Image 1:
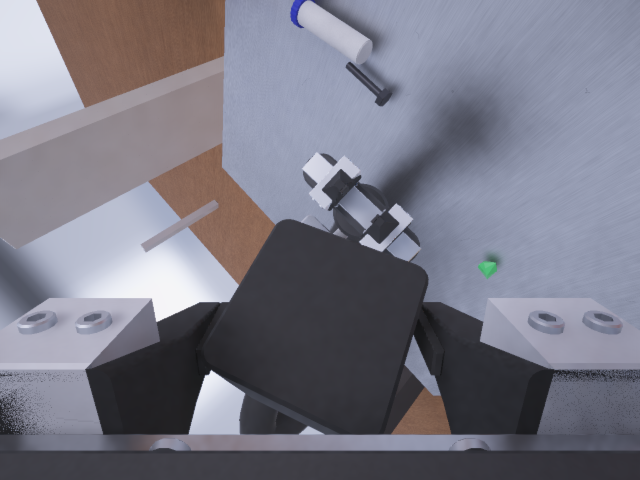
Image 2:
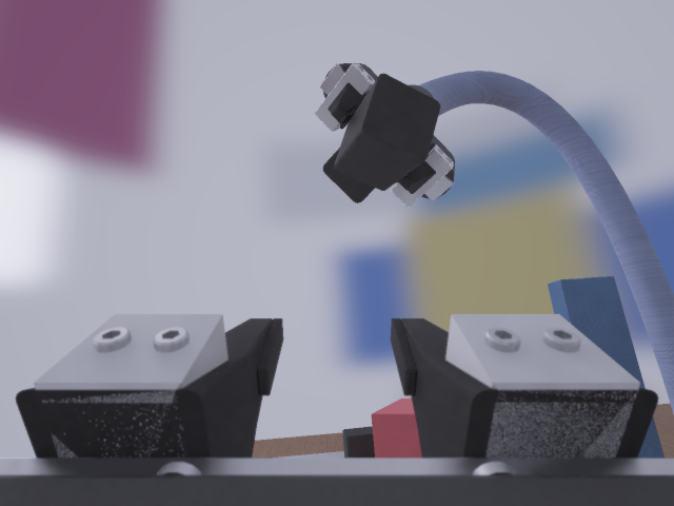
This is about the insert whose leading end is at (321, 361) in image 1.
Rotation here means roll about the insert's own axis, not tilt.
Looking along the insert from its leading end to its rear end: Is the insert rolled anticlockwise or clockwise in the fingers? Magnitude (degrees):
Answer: Anticlockwise, 24°
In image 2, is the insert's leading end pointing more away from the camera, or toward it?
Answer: Toward
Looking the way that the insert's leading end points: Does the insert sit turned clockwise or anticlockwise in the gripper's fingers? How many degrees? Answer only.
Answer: Clockwise, 24°
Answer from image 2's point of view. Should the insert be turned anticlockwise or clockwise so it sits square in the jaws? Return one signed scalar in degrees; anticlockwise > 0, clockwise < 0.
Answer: -24
